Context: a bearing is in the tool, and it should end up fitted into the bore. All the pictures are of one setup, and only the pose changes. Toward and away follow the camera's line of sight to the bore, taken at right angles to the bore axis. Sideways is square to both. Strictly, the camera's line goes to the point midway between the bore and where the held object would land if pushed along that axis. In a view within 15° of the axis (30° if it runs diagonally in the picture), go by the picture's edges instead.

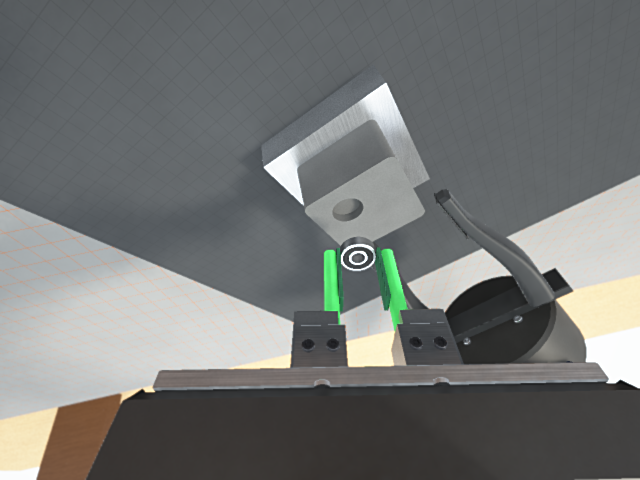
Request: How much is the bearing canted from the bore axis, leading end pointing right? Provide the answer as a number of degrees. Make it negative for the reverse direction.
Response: 6.3
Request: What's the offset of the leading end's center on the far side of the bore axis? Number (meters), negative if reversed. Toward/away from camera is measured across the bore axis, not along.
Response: -0.0013
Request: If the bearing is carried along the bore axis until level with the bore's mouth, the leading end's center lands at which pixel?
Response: [344, 209]

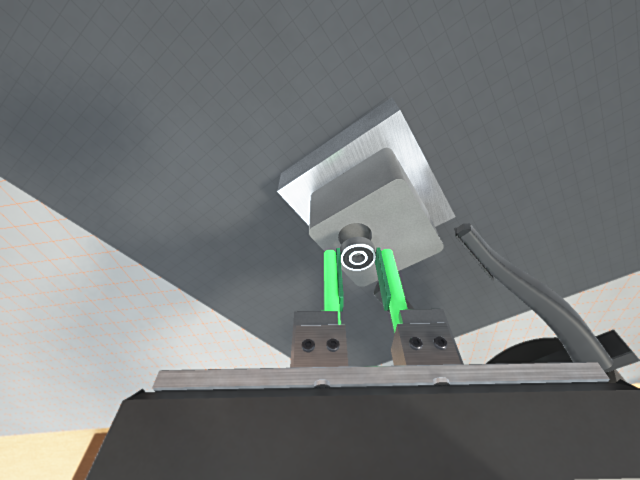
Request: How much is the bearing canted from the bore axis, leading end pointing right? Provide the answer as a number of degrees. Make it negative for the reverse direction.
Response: 0.0
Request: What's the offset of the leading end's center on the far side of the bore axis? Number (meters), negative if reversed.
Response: 0.0000
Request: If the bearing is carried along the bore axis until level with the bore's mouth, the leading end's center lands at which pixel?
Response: [355, 236]

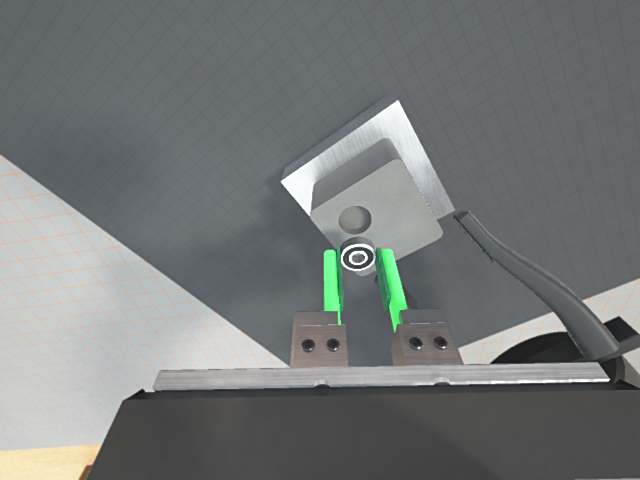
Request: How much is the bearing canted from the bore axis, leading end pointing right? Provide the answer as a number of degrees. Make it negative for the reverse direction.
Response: -0.4
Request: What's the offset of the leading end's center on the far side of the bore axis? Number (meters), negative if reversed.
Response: 0.0059
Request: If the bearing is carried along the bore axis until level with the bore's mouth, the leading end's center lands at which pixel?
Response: [354, 230]

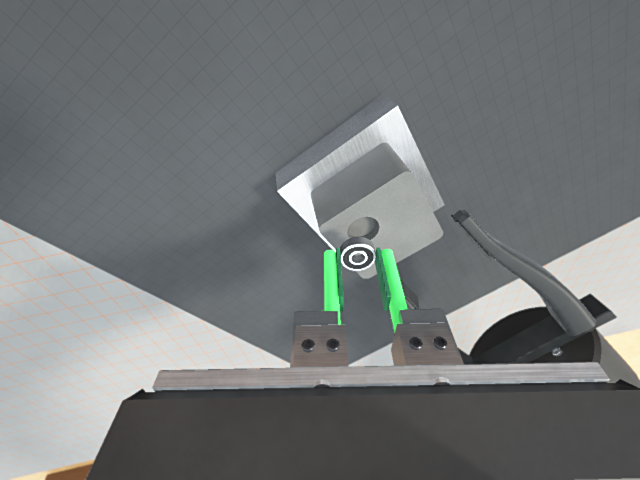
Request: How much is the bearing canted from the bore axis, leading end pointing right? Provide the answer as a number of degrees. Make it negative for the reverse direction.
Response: 8.2
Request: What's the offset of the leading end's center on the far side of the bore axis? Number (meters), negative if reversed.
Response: -0.0029
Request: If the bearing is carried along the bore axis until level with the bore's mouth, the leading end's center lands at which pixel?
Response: [349, 231]

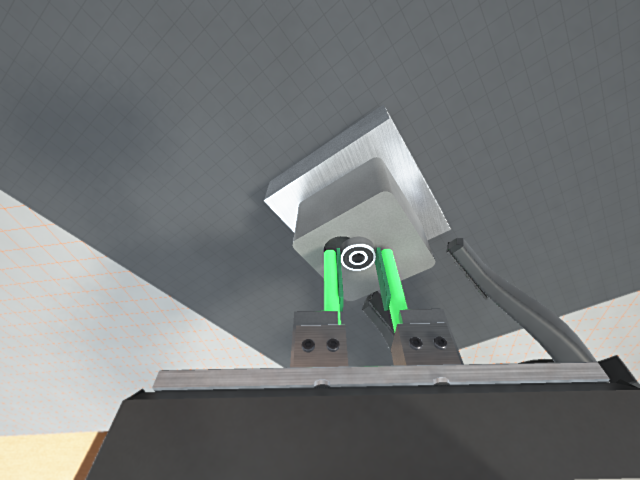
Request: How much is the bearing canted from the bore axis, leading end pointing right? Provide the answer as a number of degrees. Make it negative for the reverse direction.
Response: -1.5
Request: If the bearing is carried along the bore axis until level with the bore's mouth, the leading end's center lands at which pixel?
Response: [357, 249]
